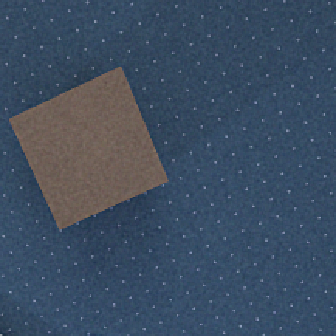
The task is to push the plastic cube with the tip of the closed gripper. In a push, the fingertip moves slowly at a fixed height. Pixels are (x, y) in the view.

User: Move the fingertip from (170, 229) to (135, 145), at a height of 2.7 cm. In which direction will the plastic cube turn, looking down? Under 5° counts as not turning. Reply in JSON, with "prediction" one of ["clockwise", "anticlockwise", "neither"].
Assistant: {"prediction": "anticlockwise"}
